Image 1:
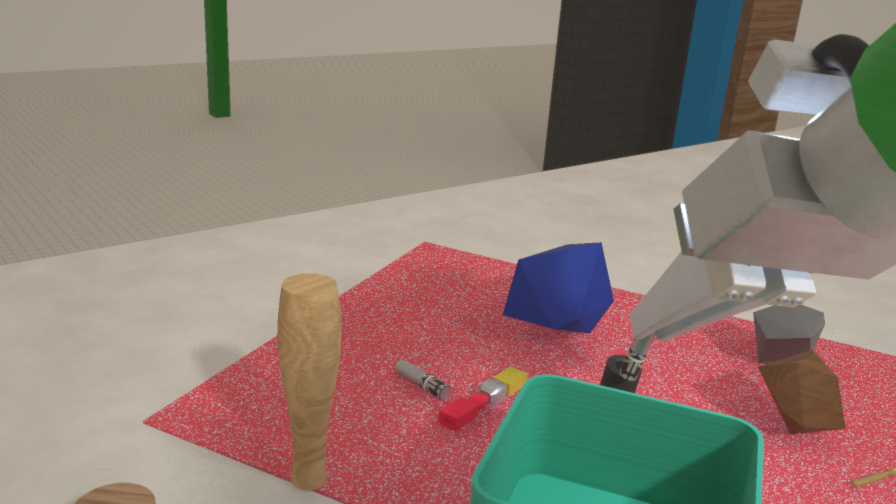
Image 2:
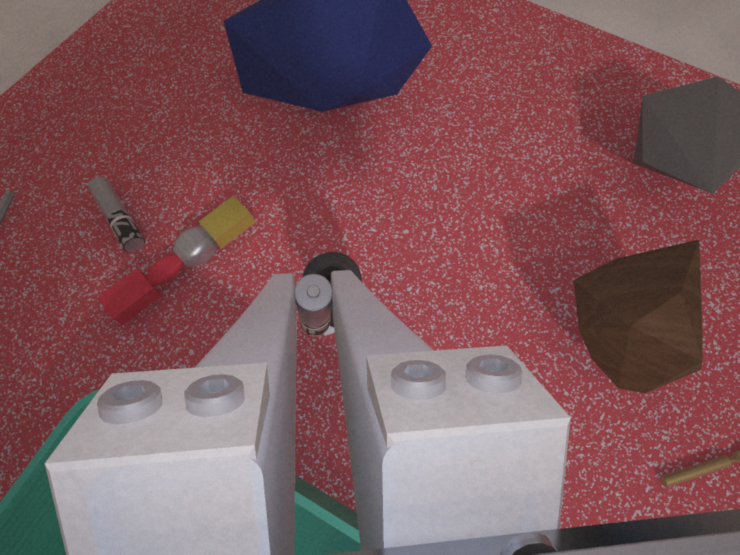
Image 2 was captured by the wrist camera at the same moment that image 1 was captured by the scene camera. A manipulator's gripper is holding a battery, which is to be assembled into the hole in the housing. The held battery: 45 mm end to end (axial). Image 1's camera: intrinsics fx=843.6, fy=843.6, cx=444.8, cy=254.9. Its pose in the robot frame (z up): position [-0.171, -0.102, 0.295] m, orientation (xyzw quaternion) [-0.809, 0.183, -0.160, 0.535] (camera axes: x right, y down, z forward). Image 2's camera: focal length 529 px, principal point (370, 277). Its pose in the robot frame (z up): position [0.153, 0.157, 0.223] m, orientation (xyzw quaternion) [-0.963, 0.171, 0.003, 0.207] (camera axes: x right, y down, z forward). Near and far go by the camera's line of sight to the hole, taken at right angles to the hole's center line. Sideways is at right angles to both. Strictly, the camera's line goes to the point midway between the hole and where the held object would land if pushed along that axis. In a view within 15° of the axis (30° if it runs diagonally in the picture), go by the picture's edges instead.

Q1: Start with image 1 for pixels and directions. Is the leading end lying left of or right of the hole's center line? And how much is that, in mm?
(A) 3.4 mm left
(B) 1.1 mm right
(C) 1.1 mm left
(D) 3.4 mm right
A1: D

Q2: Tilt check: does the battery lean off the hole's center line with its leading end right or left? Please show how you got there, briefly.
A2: Leading end at (627, 375)
20 mm back along its center line: (639, 348)
If it were straight, that would be at (636, 348)
The difference has a component of 3.2 px right
At about 1.78 px/mm, that's 3.2 / 1.78 = 1.8 mm
Its tail end leans asin(1.8 / 20) = 5° that way, so its leading end points left
=> Left

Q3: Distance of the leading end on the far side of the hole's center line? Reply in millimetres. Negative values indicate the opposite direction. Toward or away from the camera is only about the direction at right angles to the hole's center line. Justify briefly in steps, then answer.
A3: Image 1: leading end at (627, 375), hole at (624, 365)
Image 2: leading end at (315, 321), hole at (331, 280)
Let g be the gap along the axis, d the offset away from image 1's camera, and s the offset to the right in image 1
s ≈ 3.4 mm
In image 1 it looks -5.0 mm out along the axis: 0.82 g + 0.57 d = -5.0
In image 2 it looks -10.5 mm across the axis (right is positive): 0.75 d + 0.66 s = -10.5
Solving: g = 5.7 mm, d = -17.0 mm
=> -17.0

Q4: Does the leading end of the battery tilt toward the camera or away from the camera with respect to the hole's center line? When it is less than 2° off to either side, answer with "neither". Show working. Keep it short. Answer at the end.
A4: If it were straight, the battery would be seen about 55° from end-on
It's seen about 59° from end-on
Its tail end leans 59 - 55 = 4° away from the camera, so its leading end points toward the camera
=> Toward
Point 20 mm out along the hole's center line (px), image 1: (632, 339)
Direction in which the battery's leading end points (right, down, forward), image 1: [-0.24, 0.85, 0.47]
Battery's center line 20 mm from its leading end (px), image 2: (314, 310)
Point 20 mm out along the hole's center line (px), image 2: (326, 265)
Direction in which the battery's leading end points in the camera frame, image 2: [-0.09, 0.26, 0.96]
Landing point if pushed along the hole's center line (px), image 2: (317, 324)
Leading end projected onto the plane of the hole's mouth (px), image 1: (625, 382)
